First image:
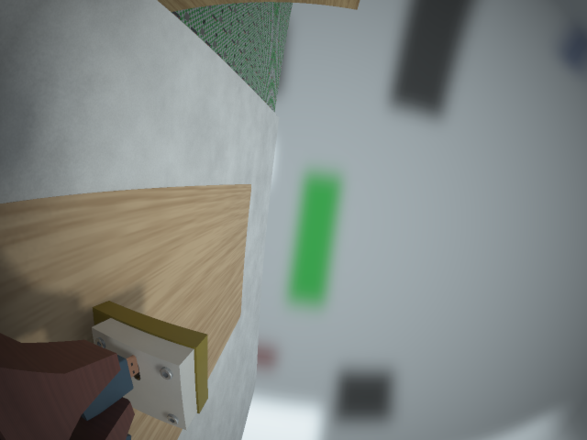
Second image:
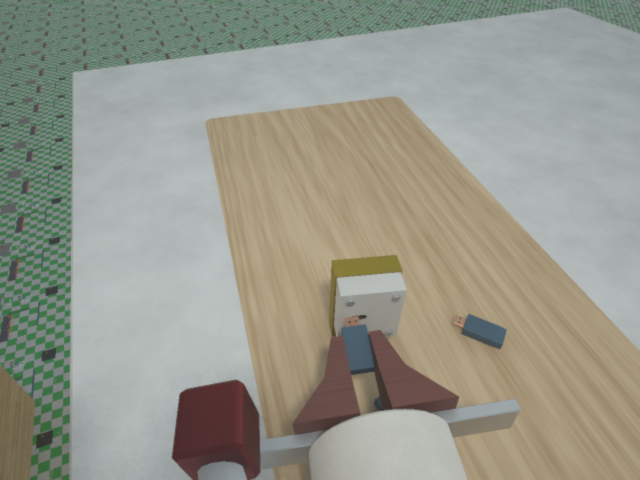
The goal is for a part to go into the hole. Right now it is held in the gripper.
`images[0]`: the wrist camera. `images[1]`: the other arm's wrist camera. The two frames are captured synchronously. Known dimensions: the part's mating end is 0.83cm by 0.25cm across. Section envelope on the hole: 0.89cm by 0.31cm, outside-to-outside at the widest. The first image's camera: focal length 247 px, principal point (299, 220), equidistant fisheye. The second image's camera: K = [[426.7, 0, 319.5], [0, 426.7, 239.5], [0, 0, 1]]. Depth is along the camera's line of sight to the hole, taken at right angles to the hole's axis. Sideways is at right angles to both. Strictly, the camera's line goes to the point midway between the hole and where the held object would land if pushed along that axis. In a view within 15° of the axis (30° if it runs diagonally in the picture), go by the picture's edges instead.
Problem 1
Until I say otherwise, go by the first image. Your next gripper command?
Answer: Swing the part's rear end 5 deg down in the image and 4 deg toward the camera, pivoting on its tip. Roll it 5 deg clockwise, as seen from its rear end. Move the part 2.1 mm down in the image and 3.9 mm away from the camera. Then push it straight in.
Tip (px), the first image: (135, 363)
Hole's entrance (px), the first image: (135, 370)
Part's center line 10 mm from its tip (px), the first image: (119, 374)
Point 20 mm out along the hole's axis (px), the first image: (106, 396)
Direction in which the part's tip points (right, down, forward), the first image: [0.13, 0.02, 0.99]
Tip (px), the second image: (351, 317)
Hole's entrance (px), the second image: (358, 317)
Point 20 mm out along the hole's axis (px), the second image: (365, 347)
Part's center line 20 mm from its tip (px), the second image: (357, 349)
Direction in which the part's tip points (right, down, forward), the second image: [-0.13, -0.76, 0.64]
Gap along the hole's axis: 0.3 mm
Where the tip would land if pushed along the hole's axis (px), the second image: (351, 317)
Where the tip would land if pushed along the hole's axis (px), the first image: (136, 363)
